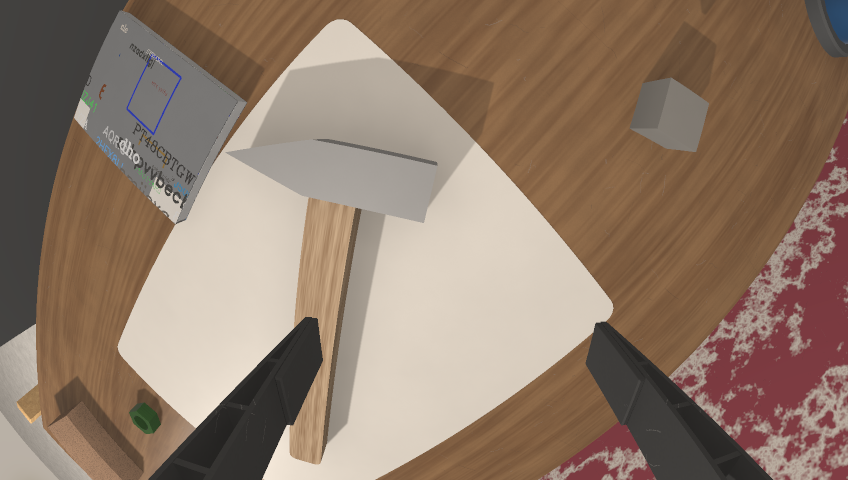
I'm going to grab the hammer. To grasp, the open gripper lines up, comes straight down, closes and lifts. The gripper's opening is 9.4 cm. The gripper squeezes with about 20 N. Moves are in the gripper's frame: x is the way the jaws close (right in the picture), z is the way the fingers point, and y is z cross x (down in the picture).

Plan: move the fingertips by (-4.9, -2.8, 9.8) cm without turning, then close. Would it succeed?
Yes.

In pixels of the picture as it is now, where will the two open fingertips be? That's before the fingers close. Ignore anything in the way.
(288, 204) and (447, 206)

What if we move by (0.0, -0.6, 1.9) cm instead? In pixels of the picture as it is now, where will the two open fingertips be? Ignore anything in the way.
(333, 300) and (575, 304)

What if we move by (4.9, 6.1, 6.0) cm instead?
(449, 379) and (603, 372)

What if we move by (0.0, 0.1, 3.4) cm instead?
(343, 299) and (560, 304)

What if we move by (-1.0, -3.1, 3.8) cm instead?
(318, 223) and (546, 229)
